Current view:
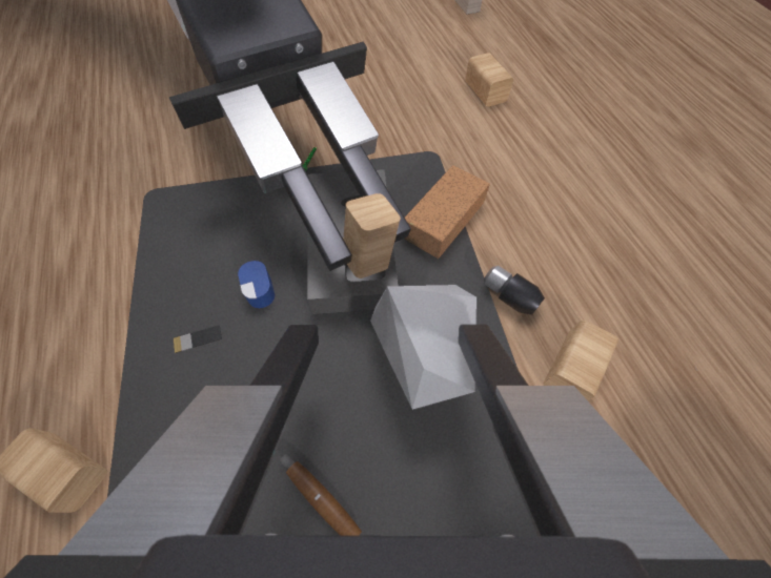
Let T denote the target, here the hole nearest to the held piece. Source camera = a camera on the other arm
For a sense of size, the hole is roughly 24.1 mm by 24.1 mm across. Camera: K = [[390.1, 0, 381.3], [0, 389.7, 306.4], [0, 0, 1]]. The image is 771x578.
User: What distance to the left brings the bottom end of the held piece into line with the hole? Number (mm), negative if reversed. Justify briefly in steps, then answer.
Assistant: Tip at (365, 260), hole at (364, 263)
Gap along the axis ≈ 10.7 mm
Pushed straight in, it lands at (365, 270)
Its miss has a component of 0.4 px to the right
Scale that way ≈ 1.67 px/mm
Offset = 0.4 / 1.67 = 0.2 mm
Answer: 0.2
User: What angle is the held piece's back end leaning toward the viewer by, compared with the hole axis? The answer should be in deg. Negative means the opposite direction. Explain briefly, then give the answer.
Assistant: If it were straight, the held piece would be seen about 35° from end-on
It's seen about 41° from end-on
Its back end leans 41 - 35 = 6° away from the viewer, so its tip points toward the viewer
Answer: -6
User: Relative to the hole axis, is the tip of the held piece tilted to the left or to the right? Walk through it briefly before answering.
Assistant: Tip at (365, 260)
30 mm back along its center line: (371, 222)
If it were straight, that would be at (362, 226)
The difference has a component of 9.2 px to the right
At about 1.98 px/mm, that's 9.2 / 1.98 = 4.6 mm
Its back end leans asin(4.6 / 30) = 9° that way, so its tip points to the left
Answer: left
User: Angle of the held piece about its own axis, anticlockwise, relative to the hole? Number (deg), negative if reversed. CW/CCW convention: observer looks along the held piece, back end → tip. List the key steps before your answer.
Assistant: Across its tip, its midline runs from (348, 266) to (381, 254)
Matched to the hole, that would run from (346, 259) to (383, 260)
So it's rolled about 25° anticlockwise
Answer: 25
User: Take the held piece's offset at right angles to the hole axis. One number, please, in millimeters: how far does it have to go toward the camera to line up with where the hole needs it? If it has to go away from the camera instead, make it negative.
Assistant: -5.2 mm
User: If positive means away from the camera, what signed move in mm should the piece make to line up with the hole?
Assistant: +5.2 mm
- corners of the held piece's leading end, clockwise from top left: (339, 252), (372, 241), (390, 268), (357, 280)
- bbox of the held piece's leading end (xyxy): [339, 241, 390, 280]
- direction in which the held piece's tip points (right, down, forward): [-0.14, 0.55, 0.82]
